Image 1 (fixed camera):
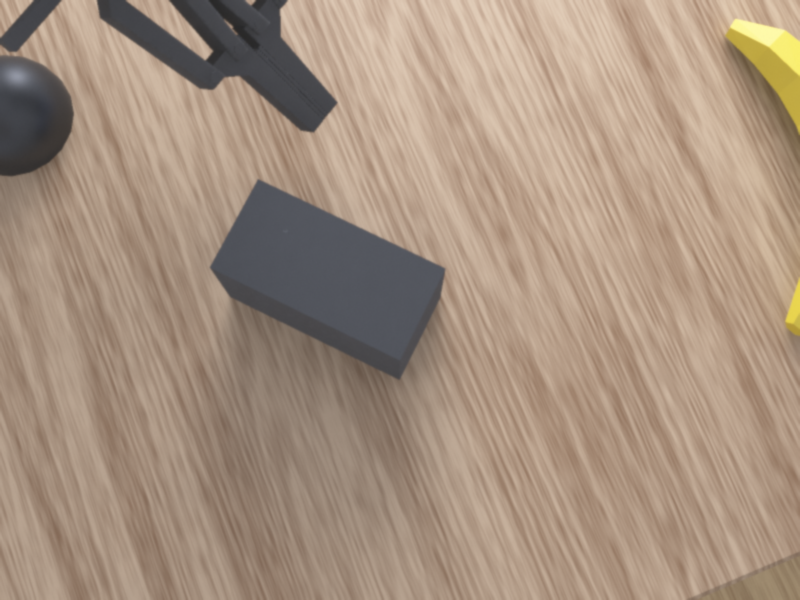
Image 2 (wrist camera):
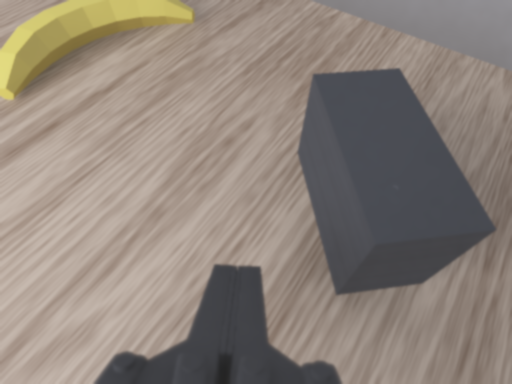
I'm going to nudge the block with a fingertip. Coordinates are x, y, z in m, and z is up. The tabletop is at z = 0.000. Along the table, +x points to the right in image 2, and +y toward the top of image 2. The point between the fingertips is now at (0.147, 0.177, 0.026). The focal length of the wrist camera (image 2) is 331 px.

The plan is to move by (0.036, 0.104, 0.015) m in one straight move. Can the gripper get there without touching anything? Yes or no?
No

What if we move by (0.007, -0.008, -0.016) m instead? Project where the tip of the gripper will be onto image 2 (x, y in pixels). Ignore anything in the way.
(255, 315)

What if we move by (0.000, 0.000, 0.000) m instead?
(235, 281)
